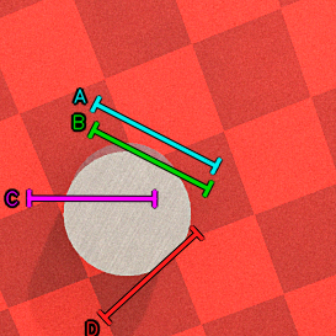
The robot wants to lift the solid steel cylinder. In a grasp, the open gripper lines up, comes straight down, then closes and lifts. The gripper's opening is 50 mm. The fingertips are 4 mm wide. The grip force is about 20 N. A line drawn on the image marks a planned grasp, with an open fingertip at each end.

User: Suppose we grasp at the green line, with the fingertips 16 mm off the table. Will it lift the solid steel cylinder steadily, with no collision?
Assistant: No
